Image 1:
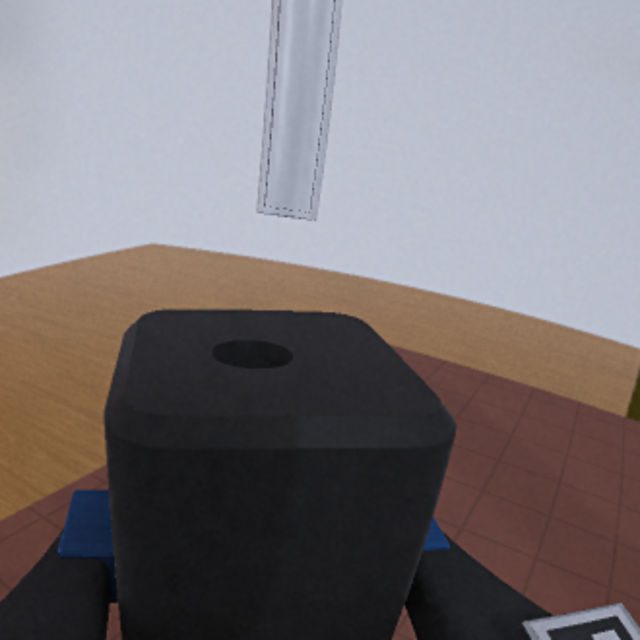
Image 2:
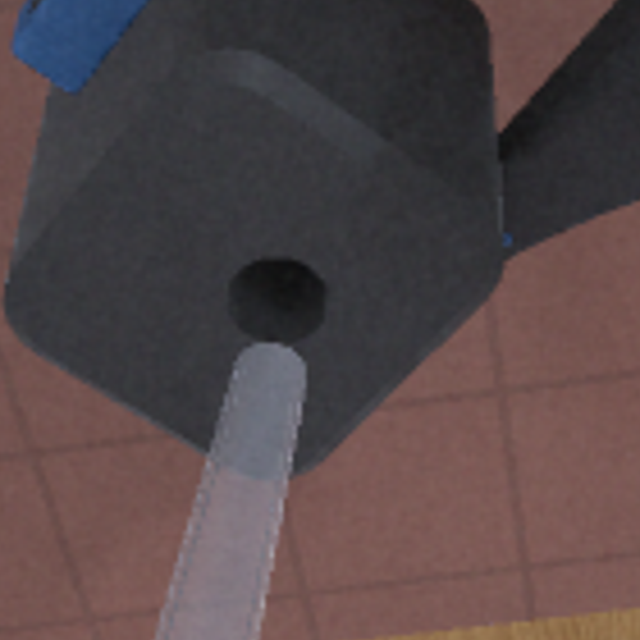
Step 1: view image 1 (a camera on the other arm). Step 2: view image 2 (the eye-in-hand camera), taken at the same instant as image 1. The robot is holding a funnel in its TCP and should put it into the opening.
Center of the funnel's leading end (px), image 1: (286, 216)
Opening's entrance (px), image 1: (252, 353)
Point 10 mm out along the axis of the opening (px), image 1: (255, 275)
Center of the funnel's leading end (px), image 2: (271, 372)
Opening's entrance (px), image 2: (277, 301)
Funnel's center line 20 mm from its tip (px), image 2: (237, 511)
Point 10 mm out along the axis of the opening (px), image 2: (274, 361)
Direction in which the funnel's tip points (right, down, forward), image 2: [0.14, -0.71, 0.69]
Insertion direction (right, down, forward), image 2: [0.03, -0.71, 0.70]
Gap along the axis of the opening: 17.7 mm
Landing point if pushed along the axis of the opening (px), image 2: (278, 264)
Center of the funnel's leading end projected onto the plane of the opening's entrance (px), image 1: (277, 364)

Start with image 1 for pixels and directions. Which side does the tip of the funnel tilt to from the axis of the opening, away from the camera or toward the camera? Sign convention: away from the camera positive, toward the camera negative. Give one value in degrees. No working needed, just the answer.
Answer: -5

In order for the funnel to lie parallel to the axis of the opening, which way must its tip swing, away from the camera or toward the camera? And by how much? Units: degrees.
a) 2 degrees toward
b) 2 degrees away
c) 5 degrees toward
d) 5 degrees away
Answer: d

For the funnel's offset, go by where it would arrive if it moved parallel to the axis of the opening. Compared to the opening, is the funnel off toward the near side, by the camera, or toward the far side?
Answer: Toward the near side, 3.1 mm.

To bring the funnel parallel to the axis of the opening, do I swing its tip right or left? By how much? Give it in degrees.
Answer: 4 degrees right

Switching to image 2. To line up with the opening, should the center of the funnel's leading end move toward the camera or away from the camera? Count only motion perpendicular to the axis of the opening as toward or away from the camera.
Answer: Away
